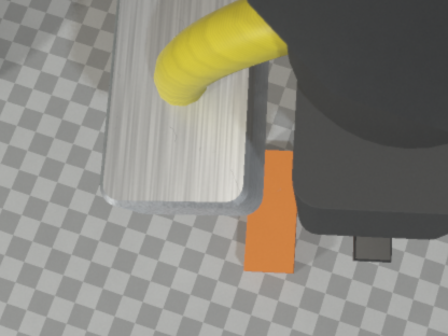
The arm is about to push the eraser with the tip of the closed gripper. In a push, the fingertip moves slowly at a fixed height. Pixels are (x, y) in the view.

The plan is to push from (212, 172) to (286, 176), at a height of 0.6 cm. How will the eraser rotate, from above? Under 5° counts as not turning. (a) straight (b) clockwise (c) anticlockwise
b
